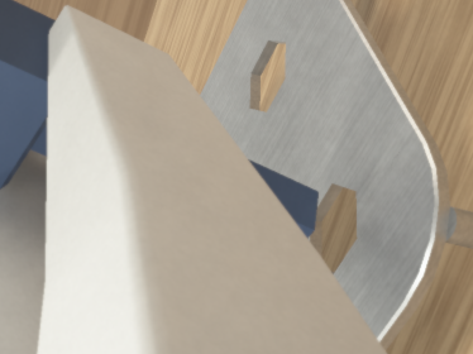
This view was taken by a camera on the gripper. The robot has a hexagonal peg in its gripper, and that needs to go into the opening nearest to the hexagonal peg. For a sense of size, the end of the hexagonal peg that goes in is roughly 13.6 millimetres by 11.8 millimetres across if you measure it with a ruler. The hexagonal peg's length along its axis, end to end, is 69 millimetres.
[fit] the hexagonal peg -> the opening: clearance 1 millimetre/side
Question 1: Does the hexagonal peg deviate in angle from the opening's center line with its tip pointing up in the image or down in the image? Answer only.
Down
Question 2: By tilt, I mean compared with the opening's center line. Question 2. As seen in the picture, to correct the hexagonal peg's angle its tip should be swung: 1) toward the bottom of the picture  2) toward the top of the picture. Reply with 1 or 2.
2
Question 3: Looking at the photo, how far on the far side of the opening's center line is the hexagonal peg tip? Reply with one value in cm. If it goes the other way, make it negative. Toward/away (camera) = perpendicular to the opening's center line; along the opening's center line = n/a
0.18
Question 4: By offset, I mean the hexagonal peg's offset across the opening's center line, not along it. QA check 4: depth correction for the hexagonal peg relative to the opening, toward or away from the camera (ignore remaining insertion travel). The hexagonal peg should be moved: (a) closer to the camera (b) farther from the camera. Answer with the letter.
a
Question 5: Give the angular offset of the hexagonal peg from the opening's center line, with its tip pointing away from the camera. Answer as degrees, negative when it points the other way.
3
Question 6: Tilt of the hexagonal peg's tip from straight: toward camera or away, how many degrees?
Away, 3°
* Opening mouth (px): [332, 228]
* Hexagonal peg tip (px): [295, 222]
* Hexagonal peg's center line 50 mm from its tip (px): [19, 100]
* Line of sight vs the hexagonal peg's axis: 59°
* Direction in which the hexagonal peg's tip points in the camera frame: [0.87, 0.37, 0.34]
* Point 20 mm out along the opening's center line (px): [220, 202]
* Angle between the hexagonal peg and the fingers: 90°
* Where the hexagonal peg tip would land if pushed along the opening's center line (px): [326, 229]
